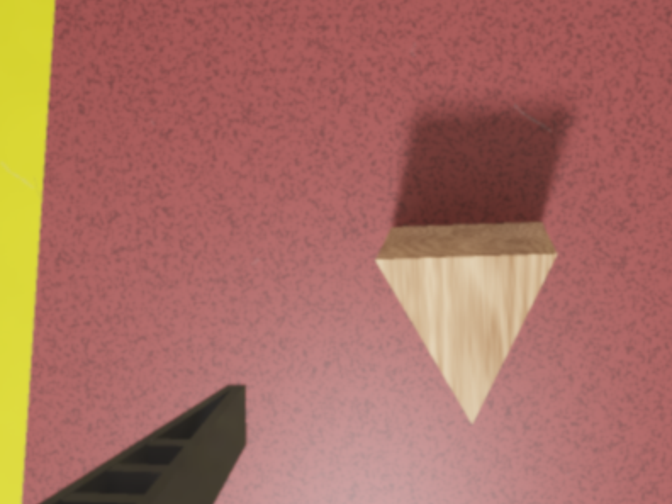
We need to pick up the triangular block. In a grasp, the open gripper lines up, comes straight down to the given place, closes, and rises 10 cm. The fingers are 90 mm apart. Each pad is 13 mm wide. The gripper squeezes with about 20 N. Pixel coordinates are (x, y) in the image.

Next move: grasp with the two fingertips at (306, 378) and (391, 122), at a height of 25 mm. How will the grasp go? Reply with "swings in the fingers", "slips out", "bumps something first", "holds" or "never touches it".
never touches it
